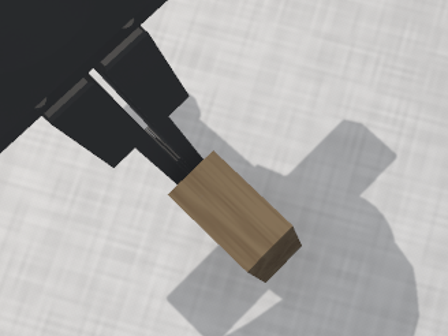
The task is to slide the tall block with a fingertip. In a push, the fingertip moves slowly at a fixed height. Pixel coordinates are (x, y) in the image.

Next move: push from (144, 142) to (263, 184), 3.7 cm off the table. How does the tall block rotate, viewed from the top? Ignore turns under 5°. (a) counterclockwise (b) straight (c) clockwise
c
